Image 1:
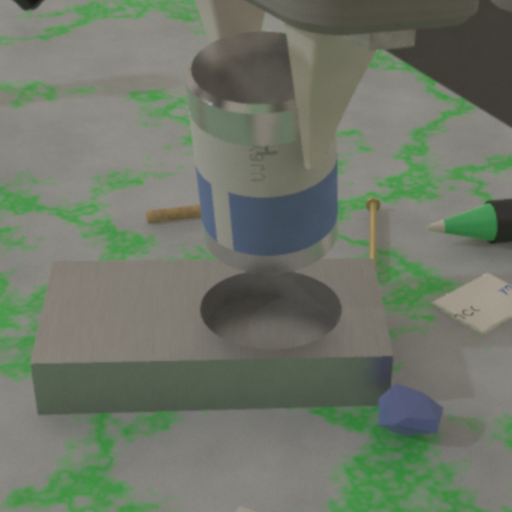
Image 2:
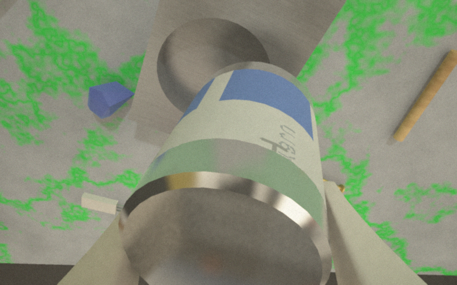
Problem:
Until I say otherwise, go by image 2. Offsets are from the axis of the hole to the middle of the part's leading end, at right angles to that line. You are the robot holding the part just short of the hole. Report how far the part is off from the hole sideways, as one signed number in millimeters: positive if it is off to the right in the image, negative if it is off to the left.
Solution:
+18 mm

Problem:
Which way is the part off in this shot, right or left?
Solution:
It's off to the right.

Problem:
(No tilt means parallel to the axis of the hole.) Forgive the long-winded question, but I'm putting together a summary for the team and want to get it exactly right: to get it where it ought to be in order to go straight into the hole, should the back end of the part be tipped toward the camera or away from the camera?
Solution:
Away

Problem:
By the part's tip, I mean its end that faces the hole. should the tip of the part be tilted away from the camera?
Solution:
no

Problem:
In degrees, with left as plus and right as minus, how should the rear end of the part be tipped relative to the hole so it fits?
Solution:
-7.0°

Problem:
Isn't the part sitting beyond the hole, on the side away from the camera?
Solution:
Yes

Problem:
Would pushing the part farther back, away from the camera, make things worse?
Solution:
Yes

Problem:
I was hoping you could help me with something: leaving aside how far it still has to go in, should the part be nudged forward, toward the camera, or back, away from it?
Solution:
forward
